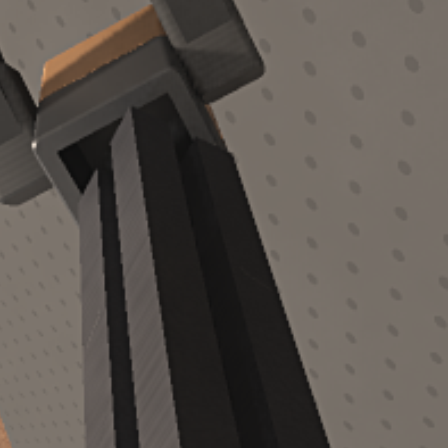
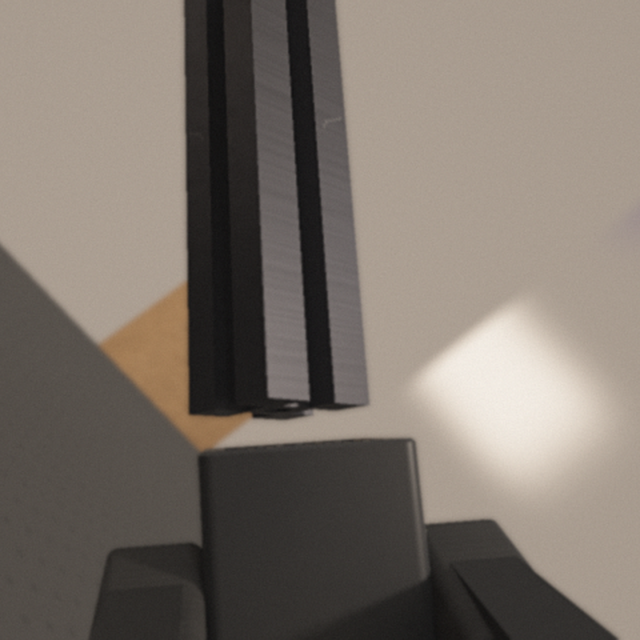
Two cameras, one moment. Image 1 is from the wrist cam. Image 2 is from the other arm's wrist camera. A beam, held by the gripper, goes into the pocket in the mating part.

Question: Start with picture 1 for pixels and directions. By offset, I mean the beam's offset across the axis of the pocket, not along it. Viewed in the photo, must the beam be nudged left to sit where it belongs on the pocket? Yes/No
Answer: Yes

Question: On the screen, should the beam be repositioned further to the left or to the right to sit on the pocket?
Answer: It should be repositioned further to the left.

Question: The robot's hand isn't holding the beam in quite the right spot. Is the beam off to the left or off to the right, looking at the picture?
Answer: It's off to the right.

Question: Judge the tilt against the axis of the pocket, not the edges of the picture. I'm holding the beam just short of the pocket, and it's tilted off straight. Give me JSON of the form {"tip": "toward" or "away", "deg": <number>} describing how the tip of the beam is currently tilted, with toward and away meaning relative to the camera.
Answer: {"tip": "toward", "deg": 6}

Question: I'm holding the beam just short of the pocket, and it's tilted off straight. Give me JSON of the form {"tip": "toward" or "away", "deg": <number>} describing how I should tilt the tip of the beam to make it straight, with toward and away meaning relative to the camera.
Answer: {"tip": "away", "deg": 6}

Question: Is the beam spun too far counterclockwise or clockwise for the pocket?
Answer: Counterclockwise

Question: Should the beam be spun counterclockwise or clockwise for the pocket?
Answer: Clockwise
